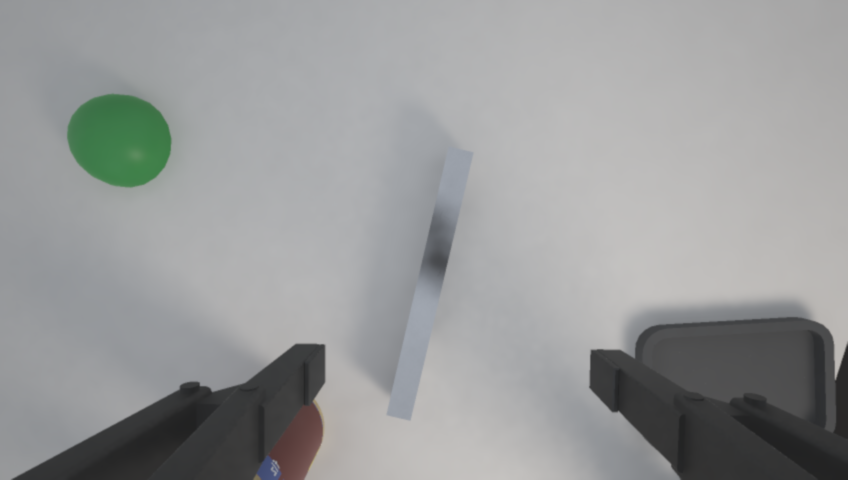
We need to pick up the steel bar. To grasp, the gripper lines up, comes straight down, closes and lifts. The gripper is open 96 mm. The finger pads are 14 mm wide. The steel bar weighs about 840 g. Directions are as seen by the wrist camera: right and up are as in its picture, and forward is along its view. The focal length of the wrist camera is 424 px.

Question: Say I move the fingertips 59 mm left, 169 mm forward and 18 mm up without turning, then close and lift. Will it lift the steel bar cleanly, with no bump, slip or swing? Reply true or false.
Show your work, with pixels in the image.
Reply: Open fingertips: (299, 275) and (424, 277)
Their height above the table: 7 mm
Way in: a finger hits the steel bar at (424, 273).
Answer: false

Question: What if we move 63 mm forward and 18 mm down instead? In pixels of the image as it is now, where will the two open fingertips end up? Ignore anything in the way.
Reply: (354, 363) and (541, 366)

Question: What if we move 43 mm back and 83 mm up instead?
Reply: (288, 98) and (653, 102)

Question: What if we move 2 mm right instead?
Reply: (329, 363) and (593, 368)

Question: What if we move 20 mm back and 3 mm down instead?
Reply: (311, 389) and (614, 395)
